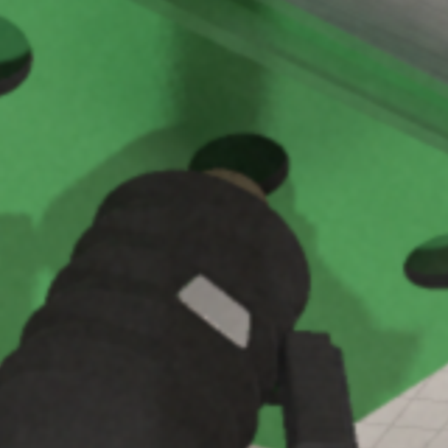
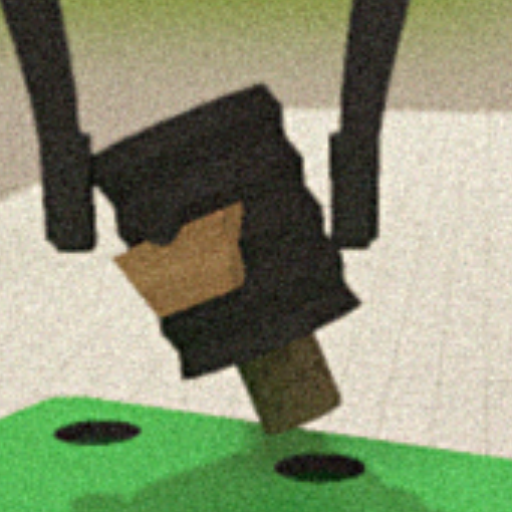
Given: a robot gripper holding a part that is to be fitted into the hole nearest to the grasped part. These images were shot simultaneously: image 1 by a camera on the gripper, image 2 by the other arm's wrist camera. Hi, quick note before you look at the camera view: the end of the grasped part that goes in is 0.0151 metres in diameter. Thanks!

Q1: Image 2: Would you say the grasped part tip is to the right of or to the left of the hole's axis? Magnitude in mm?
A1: 3 mm left

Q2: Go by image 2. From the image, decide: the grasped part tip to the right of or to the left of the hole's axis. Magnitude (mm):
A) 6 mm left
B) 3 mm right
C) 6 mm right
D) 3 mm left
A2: D

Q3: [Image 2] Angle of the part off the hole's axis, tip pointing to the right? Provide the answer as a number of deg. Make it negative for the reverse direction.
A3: 22

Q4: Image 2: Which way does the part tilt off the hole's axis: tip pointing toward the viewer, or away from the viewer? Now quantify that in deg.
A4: 8° toward

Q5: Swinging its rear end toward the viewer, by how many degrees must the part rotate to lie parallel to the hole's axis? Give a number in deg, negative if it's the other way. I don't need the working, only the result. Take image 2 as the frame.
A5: 8
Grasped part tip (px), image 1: (226, 207)
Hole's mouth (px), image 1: (238, 170)
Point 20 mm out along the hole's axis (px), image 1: (247, 266)
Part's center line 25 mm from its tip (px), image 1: (174, 310)
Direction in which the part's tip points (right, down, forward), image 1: [0.39, -0.68, 0.62]
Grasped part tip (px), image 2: (304, 418)
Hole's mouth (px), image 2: (320, 467)
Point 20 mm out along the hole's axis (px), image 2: (319, 357)
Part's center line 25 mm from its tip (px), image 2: (248, 285)
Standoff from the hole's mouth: 9 mm
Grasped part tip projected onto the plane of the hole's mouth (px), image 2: (304, 466)
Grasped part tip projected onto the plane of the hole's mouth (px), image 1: (222, 166)

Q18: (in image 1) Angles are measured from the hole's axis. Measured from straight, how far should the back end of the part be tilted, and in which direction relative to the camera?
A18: 13°, away from the camera

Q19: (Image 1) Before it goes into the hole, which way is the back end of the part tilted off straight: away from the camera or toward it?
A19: The back end is tilted 13° toward the camera.

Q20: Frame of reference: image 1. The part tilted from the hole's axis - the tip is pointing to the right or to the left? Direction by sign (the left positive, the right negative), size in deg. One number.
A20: -20

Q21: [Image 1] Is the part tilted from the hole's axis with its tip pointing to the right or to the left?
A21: Right
